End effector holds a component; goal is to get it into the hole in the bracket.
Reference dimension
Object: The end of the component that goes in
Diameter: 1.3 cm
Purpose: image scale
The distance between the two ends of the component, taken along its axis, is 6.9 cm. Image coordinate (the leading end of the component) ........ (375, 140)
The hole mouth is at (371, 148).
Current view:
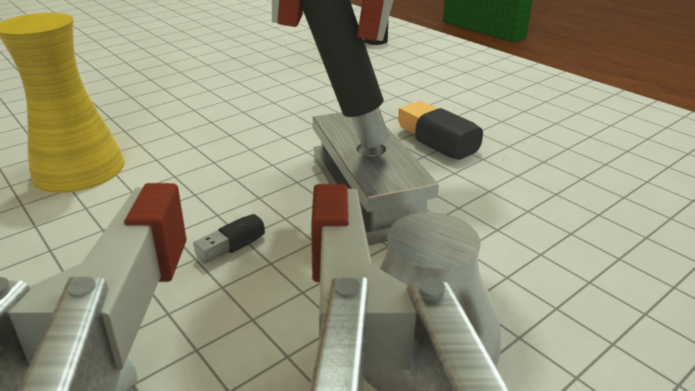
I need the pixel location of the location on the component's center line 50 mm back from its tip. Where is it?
(337, 35)
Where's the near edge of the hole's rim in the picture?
(371, 156)
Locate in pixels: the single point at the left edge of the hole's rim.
(356, 148)
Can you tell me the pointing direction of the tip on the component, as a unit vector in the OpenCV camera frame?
[0.33, 0.81, 0.49]
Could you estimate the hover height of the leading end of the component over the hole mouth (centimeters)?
0.49 cm
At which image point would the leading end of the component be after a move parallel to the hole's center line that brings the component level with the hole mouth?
(375, 150)
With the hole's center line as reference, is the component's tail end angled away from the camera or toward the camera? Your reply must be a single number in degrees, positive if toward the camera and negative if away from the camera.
-1
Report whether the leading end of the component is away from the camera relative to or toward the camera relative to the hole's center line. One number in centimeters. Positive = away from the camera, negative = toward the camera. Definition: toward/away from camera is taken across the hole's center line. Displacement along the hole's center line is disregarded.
-0.12
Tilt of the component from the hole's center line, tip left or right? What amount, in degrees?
Right, 19°
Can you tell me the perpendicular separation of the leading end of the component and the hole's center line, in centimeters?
0.21 cm
